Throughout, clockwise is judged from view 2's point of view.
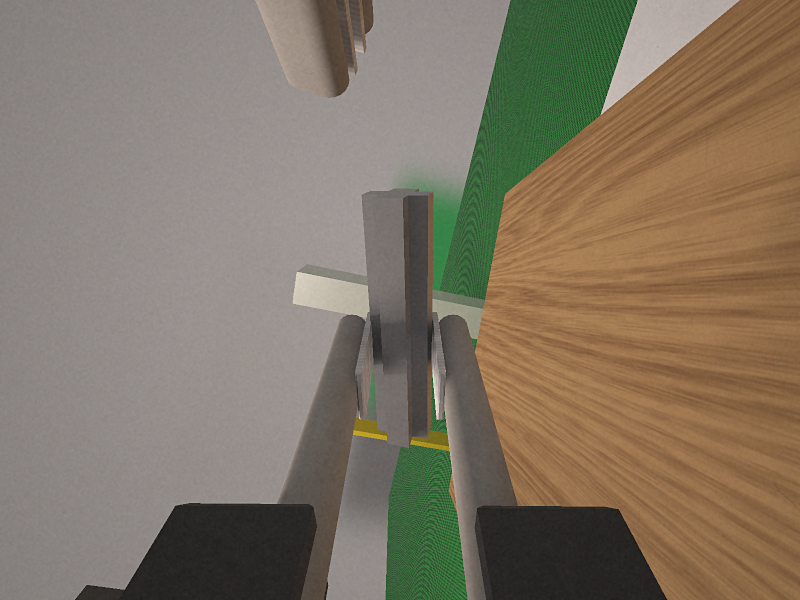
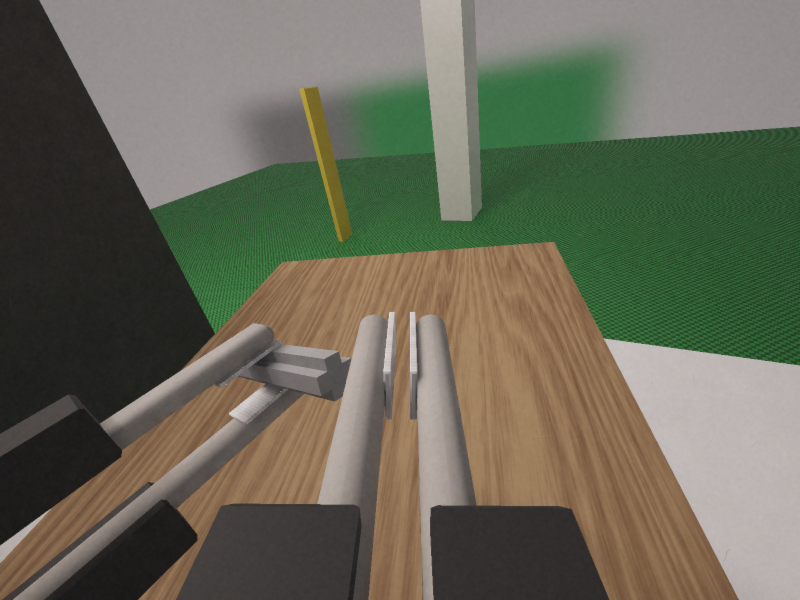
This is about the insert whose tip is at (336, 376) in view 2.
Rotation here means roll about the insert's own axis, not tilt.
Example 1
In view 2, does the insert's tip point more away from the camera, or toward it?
toward

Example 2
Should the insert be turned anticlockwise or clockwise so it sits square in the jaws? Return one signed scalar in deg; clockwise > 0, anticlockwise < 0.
-14
